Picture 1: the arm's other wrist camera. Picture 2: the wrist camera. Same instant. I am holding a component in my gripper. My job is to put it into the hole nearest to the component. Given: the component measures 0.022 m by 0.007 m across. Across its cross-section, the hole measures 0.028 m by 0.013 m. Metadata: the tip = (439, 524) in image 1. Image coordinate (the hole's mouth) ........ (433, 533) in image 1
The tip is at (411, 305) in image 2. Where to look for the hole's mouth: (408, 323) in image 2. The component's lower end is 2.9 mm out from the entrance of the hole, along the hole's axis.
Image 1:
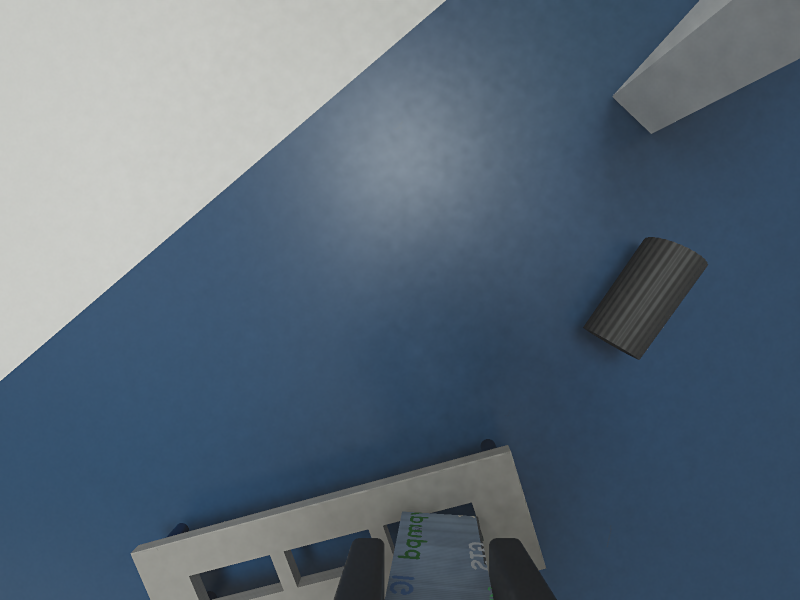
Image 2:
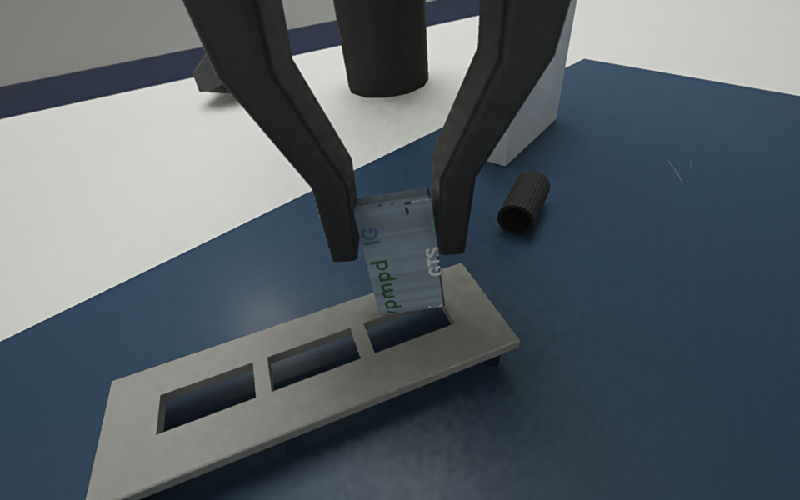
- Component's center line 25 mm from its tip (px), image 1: (439, 585)
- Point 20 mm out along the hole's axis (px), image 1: (436, 592)
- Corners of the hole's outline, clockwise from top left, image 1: (382, 525), (471, 502), (484, 540), (395, 562)
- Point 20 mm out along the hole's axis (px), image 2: (403, 281)
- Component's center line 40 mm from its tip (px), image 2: (391, 198)
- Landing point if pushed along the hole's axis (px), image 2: (412, 310)
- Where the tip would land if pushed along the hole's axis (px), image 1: (439, 517)

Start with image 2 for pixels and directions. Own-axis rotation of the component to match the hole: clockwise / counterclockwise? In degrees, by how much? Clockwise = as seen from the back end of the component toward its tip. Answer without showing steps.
Counterclockwise, 18°

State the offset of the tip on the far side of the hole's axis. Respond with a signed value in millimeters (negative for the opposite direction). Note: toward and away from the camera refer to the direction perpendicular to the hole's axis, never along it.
5.0

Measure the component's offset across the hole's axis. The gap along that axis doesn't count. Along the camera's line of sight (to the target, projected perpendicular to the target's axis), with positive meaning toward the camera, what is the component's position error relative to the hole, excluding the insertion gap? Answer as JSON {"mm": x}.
{"mm": -5.0}

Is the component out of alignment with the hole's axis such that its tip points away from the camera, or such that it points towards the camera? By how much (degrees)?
Towards, 10°

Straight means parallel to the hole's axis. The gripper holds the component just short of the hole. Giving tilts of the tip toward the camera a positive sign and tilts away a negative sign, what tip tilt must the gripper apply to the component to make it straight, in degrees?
-10°

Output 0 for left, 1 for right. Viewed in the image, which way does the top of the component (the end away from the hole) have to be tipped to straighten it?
1

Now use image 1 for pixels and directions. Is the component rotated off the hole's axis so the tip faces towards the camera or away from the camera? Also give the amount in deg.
Away, 10°

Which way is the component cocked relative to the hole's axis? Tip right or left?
Right

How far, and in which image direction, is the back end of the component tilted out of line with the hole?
3° to the left
